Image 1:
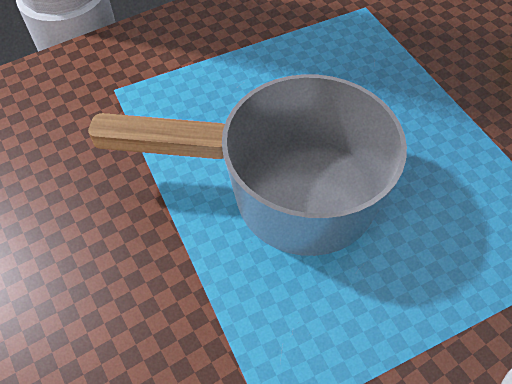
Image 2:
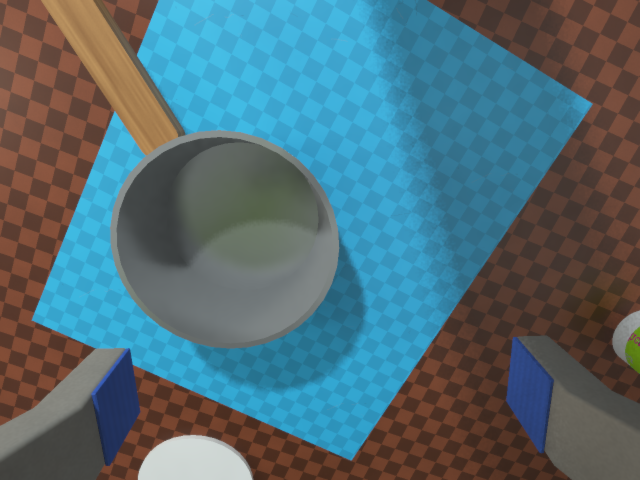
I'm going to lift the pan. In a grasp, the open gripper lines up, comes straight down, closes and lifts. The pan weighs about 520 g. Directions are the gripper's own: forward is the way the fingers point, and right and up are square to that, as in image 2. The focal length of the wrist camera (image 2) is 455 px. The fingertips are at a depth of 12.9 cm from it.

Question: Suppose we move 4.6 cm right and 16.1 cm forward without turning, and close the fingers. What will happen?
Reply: It's held firmly, and lifts cleanly.

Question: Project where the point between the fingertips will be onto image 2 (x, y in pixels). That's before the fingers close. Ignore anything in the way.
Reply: (392, 226)

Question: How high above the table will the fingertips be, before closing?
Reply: 3.6 cm

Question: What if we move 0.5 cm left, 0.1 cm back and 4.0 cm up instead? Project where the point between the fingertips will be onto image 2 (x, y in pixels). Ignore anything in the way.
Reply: (300, 241)

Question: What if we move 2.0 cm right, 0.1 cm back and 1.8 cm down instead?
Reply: (394, 428)

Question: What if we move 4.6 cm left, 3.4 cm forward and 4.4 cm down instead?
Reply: (205, 427)

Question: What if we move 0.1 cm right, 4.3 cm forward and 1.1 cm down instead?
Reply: (324, 336)
